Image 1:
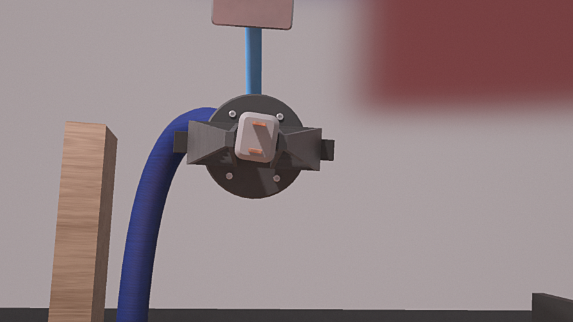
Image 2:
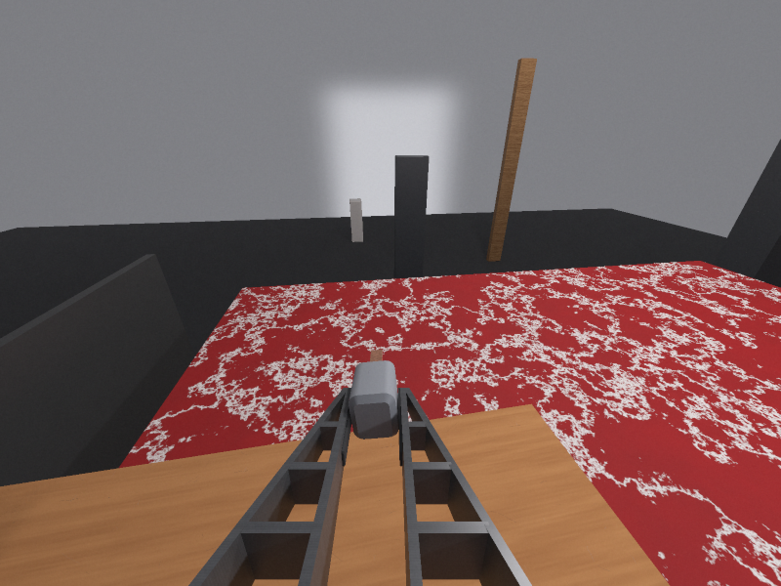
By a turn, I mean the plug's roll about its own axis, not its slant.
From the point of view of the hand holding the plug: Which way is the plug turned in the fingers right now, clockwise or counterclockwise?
counterclockwise
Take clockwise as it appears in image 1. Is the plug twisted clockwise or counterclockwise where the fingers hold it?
clockwise
